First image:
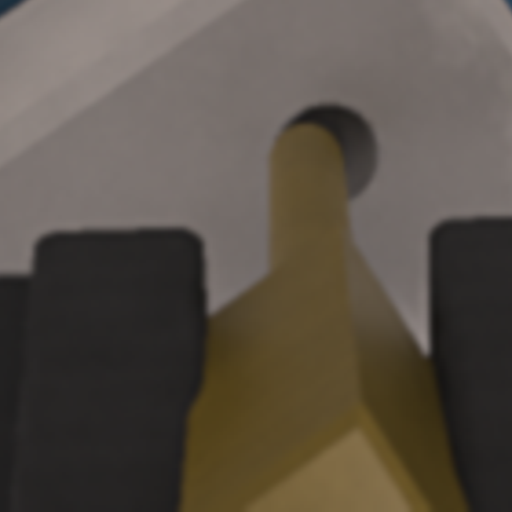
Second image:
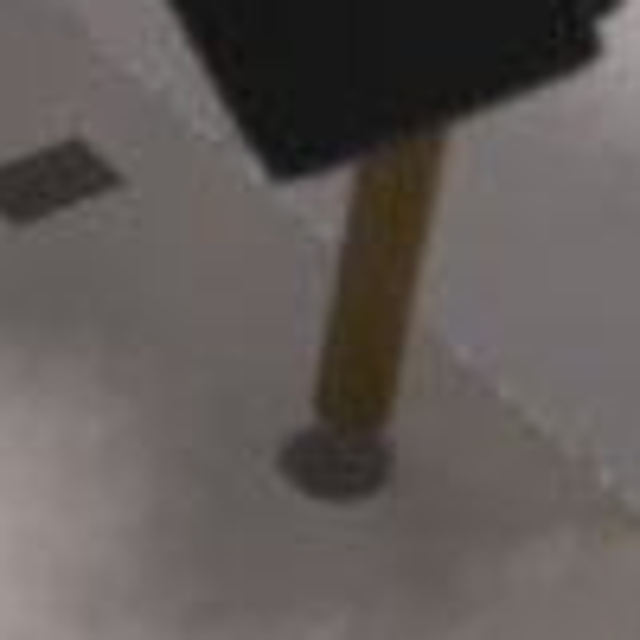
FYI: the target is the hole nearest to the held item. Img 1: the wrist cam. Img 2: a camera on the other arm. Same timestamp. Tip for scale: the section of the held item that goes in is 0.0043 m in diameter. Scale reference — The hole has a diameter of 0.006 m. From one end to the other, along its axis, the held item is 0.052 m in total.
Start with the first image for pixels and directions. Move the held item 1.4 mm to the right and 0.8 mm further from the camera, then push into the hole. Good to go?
No. Swing the held item's rear end 8° further from the camera, pivoting on its tip. Then make that move, and guide it straight in.
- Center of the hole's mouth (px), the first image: [328, 157]
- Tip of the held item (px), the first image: [305, 161]
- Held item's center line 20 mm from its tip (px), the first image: [313, 275]
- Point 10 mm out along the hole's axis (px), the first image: [342, 233]
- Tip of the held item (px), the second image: [350, 412]
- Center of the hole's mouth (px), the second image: [339, 458]
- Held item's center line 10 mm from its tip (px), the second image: [381, 256]
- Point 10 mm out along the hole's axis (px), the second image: [344, 308]
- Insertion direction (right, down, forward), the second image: [0.01, 0.78, 0.62]
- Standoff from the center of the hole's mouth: 1.9 mm
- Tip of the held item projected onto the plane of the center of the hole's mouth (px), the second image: [349, 440]
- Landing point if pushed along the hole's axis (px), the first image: [303, 147]
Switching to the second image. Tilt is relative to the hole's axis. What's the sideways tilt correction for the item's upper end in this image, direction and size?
Left, 7°
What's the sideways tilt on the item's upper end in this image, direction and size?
Right, 7°
